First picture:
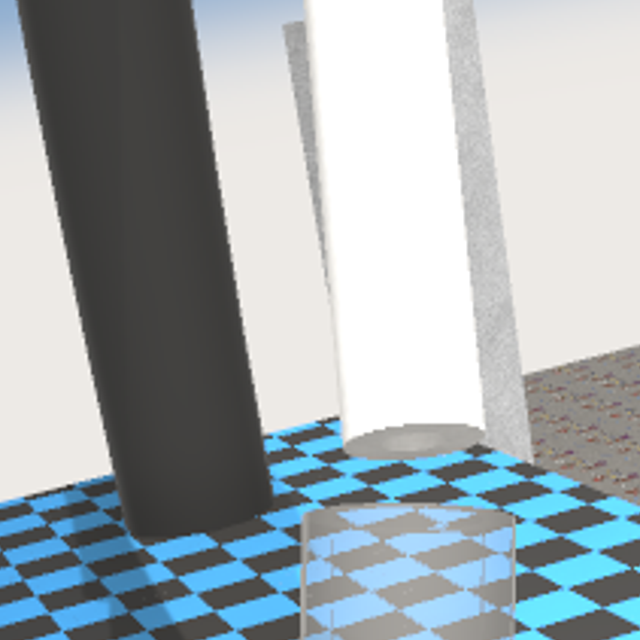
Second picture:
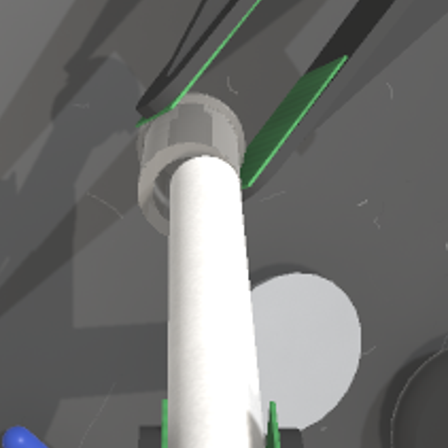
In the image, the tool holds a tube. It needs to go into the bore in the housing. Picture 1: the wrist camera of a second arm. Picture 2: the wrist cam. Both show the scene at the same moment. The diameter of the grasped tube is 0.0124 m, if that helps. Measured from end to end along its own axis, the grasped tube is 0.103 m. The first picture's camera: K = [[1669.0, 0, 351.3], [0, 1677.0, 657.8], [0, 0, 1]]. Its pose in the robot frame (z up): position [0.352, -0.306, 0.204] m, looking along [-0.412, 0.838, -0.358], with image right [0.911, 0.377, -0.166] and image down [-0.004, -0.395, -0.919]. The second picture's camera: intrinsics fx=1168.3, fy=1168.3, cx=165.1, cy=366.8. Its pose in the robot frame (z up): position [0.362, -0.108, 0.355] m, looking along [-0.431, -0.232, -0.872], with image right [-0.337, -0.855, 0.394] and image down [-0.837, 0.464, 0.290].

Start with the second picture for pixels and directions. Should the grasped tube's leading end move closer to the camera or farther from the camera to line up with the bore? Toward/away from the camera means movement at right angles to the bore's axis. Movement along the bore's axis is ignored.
farther

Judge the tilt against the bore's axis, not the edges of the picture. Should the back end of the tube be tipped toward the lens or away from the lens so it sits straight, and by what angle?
Toward the lens, 7°

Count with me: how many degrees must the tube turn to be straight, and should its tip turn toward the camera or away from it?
7 degrees, away from the camera.

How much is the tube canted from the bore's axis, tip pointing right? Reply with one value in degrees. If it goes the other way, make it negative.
-1
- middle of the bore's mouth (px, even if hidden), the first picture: (409, 518)
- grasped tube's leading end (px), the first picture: (414, 442)
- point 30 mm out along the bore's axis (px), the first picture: (415, 184)
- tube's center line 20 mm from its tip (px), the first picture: (393, 220)
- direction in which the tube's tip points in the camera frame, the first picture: [0.09, 0.99, -0.13]
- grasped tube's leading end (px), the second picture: (204, 188)
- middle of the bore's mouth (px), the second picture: (189, 192)
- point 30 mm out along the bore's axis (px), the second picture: (186, 255)
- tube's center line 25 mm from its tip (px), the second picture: (207, 259)
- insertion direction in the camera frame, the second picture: [0.03, -0.47, 0.88]
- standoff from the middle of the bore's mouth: 6.1 mm
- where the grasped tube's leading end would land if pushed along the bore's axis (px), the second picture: (204, 177)
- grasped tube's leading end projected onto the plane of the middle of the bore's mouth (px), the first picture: (412, 512)

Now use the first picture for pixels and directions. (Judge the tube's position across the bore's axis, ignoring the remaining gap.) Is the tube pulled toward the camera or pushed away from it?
pulled
